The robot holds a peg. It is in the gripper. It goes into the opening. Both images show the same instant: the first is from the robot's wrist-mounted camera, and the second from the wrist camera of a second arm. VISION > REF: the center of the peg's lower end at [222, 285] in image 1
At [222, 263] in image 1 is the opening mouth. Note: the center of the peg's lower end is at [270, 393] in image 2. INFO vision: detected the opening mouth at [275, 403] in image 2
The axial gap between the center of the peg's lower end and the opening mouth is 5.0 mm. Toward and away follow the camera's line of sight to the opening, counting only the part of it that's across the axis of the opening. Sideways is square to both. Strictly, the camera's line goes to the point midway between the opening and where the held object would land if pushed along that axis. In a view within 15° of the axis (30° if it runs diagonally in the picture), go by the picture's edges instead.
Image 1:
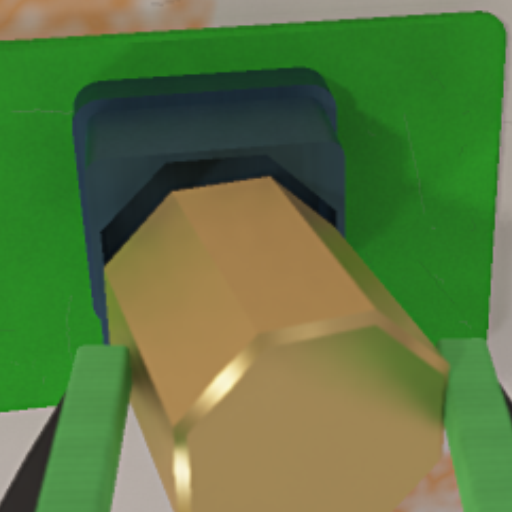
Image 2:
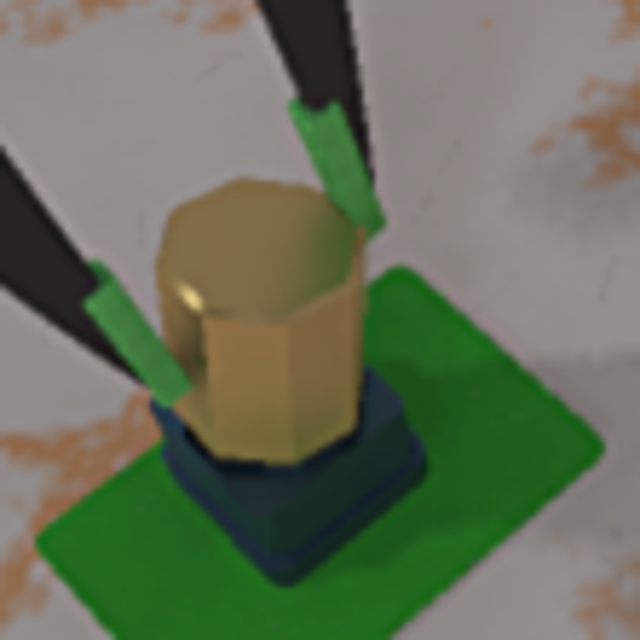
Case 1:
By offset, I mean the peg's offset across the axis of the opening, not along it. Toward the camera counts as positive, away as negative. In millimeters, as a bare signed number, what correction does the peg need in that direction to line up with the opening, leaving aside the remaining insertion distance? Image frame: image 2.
-1.0
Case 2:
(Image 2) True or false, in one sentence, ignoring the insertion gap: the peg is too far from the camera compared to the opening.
False, it is not too far from the camera.
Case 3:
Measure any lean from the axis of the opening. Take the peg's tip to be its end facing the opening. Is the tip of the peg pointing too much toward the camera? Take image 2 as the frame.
Yes
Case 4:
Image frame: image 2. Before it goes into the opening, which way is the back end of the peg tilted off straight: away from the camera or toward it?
The back end is tilted 4° away from the camera.
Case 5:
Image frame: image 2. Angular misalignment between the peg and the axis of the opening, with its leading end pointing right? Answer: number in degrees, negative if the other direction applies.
-11
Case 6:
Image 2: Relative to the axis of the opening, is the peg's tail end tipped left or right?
Right
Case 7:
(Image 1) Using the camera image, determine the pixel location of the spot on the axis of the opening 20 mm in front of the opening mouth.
[237, 338]
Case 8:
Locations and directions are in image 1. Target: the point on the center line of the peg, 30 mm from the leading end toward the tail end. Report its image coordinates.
[293, 404]
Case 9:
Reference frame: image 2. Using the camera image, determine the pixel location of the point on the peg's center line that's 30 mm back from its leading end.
[263, 281]
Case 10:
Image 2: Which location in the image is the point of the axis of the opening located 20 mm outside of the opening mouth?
[253, 344]
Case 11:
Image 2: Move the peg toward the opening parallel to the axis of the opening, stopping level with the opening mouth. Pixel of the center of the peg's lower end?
[275, 408]
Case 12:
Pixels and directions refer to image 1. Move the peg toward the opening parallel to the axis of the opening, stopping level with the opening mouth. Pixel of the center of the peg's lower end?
[219, 268]
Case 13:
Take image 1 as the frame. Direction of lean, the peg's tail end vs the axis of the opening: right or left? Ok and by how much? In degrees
Right, 11°
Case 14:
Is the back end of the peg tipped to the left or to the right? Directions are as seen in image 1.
right
